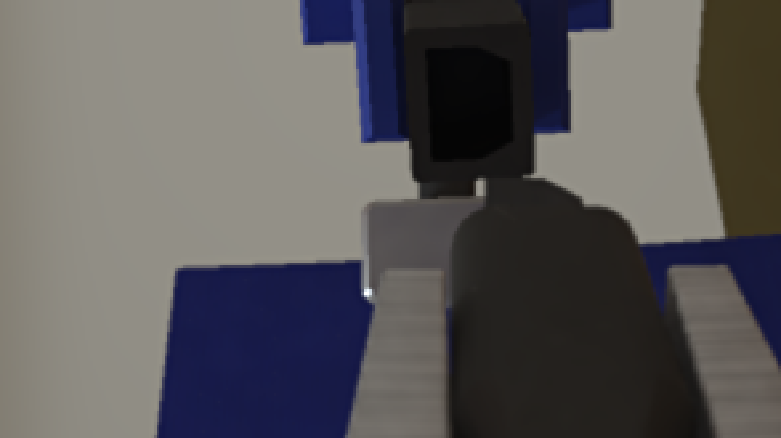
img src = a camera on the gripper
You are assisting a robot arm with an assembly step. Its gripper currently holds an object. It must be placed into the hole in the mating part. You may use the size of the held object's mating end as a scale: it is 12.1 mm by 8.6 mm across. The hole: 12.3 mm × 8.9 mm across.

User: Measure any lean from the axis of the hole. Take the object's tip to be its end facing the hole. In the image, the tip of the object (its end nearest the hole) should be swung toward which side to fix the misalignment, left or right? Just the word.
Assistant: left
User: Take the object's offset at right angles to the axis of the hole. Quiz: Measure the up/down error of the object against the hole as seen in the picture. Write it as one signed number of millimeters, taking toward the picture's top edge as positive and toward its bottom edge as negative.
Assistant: -7 mm
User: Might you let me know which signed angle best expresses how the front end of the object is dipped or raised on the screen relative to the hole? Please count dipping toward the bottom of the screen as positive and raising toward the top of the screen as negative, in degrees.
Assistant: -2°
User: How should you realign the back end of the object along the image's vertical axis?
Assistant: Tilt it up
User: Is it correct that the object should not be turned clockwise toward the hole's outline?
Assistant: Yes
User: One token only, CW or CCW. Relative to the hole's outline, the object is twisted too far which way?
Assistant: CW
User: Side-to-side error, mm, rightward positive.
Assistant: 5 mm
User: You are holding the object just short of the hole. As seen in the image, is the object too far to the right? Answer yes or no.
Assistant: Yes
